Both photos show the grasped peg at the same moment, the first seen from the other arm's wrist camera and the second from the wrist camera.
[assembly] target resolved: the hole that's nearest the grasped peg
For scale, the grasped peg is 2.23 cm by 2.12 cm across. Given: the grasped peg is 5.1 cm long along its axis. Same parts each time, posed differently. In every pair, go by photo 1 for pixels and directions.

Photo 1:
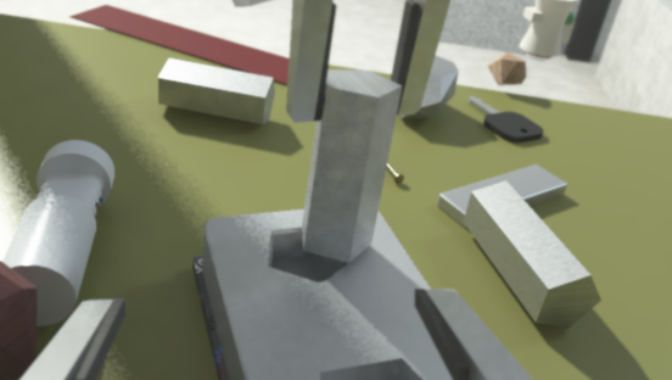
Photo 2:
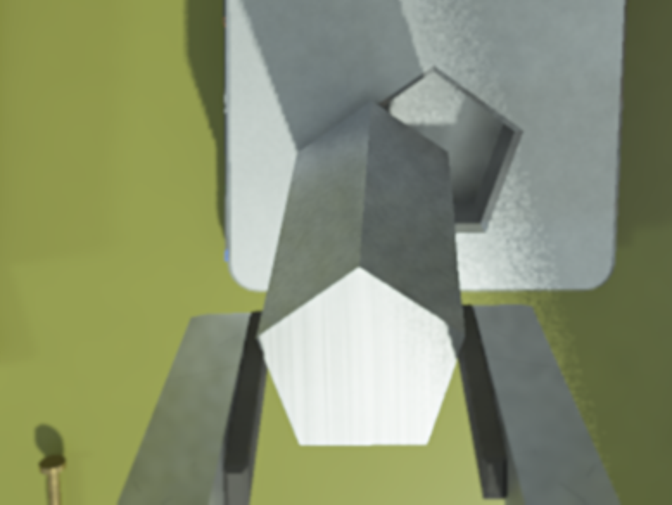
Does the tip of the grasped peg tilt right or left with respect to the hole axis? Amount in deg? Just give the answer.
0 degrees

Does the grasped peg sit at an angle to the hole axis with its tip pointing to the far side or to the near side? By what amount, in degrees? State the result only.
5 degrees to the near side

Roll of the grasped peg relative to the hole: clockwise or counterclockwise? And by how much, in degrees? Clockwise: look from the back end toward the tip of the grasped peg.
2 degrees counterclockwise

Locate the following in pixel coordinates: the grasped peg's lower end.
[333, 240]

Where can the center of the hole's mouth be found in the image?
[308, 251]

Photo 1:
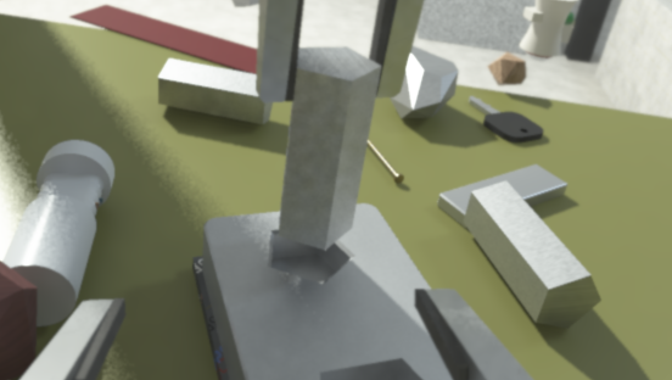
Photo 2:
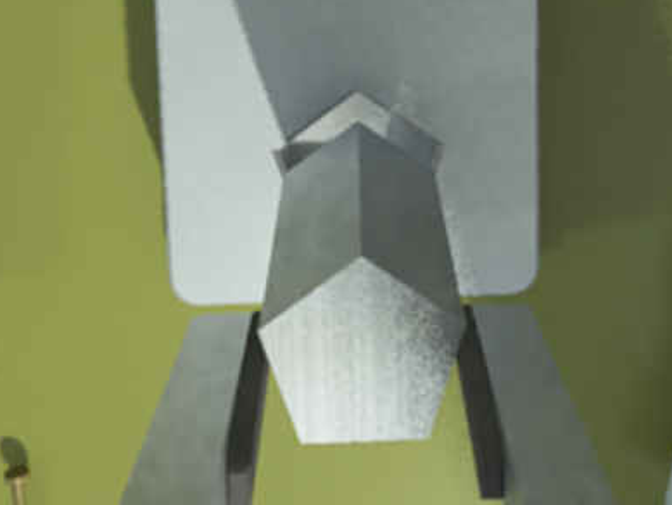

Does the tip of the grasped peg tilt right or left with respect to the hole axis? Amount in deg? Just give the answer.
0 degrees

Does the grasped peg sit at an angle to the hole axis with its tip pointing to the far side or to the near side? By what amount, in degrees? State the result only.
0 degrees

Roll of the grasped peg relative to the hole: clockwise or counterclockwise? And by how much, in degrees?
0 degrees

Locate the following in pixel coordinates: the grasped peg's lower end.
[311, 224]

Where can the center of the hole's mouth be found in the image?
[308, 251]
